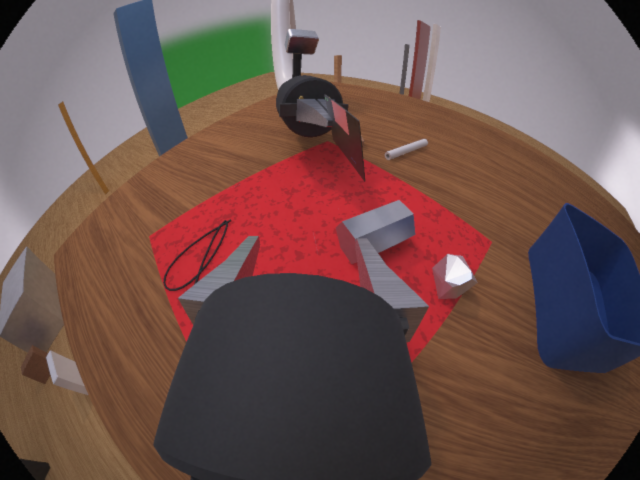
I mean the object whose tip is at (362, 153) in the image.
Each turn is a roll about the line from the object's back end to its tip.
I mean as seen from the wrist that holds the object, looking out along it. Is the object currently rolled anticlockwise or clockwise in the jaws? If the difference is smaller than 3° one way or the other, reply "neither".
clockwise
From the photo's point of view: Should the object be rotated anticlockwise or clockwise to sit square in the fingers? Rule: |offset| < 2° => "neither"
clockwise
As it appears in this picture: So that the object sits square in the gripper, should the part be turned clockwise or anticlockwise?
clockwise
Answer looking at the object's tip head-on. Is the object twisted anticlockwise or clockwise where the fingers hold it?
anticlockwise
